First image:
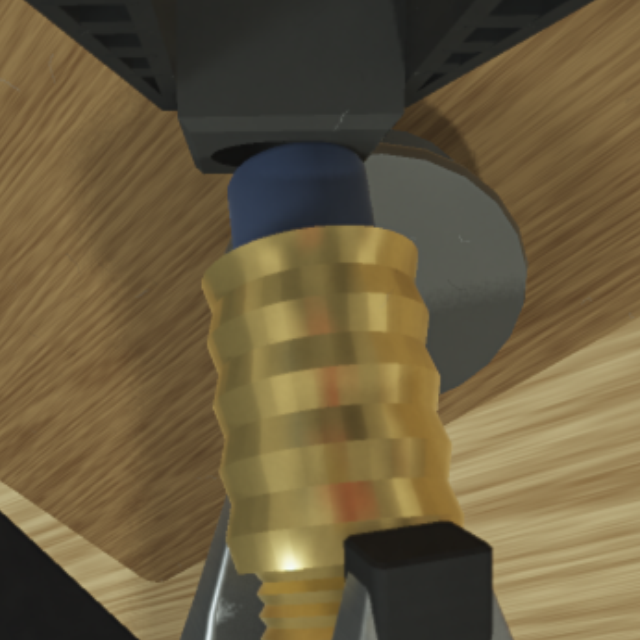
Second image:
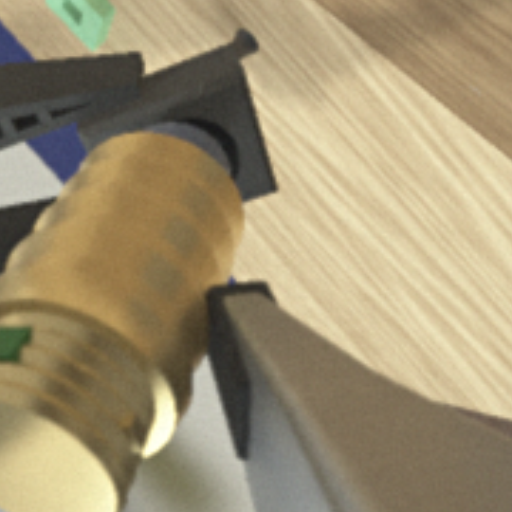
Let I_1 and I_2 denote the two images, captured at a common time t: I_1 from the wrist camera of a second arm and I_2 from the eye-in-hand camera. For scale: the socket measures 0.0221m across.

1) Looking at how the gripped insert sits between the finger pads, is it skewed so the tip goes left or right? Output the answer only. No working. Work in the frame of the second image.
right
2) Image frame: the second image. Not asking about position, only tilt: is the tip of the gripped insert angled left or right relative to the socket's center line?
right
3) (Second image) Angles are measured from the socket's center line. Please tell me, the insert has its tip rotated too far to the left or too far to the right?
Too far to the right.
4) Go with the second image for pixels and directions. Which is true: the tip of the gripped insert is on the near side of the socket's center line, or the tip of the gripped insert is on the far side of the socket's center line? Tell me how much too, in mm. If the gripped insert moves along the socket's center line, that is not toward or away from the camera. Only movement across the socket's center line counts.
2.1 mm to the near side
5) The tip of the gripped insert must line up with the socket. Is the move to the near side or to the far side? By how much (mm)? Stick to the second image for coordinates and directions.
2.1 mm to the far side
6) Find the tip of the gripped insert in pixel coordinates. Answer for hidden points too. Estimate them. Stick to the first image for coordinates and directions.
[295, 179]
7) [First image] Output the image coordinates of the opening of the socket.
[280, 156]
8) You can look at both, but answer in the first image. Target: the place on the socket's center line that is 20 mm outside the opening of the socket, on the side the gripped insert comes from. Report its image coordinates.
[279, 282]
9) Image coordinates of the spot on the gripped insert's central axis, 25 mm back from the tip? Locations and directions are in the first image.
[315, 328]
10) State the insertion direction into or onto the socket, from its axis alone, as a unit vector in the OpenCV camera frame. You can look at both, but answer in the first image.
[-0.01, -1.00, -0.09]
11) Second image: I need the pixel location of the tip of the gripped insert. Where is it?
[178, 169]
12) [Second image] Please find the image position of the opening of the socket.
[187, 166]
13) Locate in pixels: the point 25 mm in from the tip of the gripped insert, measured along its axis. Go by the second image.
[141, 239]
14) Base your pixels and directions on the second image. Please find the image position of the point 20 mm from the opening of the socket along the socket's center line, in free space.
[201, 218]
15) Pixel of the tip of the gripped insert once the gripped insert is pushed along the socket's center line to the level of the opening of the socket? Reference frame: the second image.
[176, 160]
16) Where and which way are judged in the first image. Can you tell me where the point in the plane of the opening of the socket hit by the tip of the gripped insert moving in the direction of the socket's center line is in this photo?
[295, 153]
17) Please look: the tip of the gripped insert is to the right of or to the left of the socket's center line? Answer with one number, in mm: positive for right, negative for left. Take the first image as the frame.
+2.4
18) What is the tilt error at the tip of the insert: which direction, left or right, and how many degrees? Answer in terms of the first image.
Left, 7.0°
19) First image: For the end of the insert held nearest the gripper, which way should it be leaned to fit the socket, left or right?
left
